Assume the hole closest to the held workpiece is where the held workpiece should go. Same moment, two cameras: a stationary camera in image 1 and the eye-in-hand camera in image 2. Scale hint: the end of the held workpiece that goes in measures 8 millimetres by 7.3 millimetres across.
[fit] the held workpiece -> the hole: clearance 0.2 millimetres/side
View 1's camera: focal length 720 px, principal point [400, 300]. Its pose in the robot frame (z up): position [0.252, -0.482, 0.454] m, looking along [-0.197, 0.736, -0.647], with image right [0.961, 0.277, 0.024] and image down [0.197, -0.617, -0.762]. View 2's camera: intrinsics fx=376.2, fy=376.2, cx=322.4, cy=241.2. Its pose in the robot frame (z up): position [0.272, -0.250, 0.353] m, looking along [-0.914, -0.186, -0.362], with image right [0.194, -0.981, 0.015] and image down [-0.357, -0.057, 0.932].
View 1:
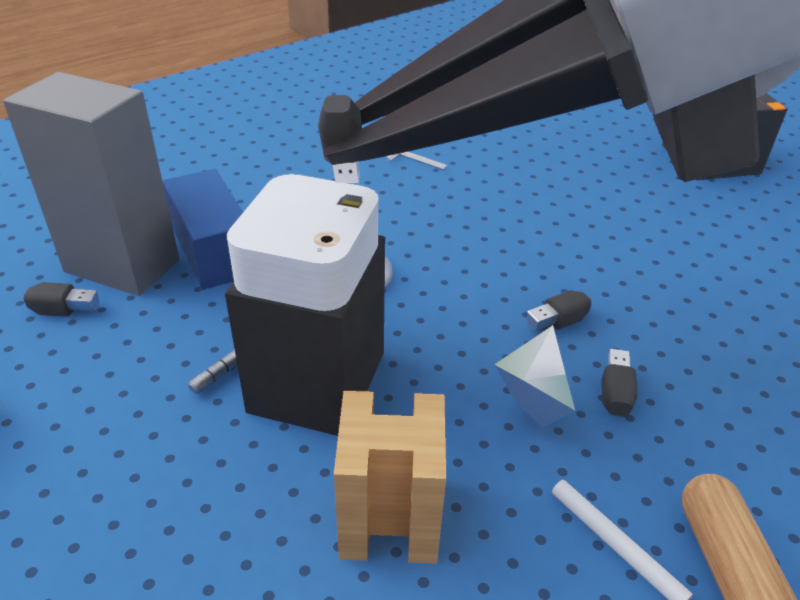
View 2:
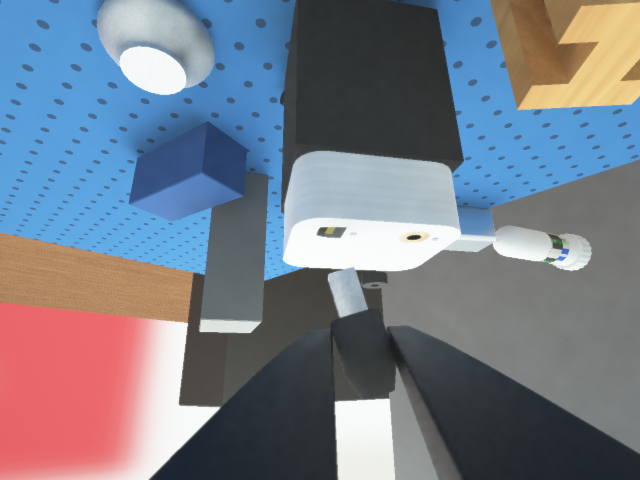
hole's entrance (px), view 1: [351, 200]
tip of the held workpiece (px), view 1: [348, 175]
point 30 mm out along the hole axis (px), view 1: [349, 125]
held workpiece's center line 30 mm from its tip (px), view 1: [337, 108]
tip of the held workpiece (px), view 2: [340, 273]
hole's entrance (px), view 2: [330, 232]
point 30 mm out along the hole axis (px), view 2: [333, 341]
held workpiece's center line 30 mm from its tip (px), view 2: [375, 386]
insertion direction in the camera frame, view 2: [-0.01, -0.93, 0.36]
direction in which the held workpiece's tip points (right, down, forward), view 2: [-0.27, -0.92, 0.30]
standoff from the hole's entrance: 11.9 mm
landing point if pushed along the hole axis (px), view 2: [339, 232]
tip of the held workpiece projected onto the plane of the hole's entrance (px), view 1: [348, 204]
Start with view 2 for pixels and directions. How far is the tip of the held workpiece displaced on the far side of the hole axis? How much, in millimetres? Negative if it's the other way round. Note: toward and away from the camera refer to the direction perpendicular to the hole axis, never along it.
+0.5
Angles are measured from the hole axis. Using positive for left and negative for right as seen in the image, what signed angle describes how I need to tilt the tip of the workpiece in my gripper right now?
-15°
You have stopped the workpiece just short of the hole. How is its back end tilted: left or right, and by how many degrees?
Right, 15°
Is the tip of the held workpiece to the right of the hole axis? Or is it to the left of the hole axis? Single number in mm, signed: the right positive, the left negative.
+2.4
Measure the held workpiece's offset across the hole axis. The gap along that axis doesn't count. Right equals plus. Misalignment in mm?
2.4 mm
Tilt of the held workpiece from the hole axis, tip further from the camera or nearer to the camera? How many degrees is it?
nearer, 4°
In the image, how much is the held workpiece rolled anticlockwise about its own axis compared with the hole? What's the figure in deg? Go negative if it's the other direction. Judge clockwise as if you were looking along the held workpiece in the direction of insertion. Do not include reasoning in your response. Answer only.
+13
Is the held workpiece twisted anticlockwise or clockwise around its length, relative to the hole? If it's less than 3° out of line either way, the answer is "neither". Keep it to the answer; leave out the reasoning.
anticlockwise
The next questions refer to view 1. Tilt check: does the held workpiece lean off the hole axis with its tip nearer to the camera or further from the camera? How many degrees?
further, 14°
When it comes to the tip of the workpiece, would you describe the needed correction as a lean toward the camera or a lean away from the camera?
Toward
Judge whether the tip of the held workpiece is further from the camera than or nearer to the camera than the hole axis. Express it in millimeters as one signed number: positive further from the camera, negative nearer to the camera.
-2.4
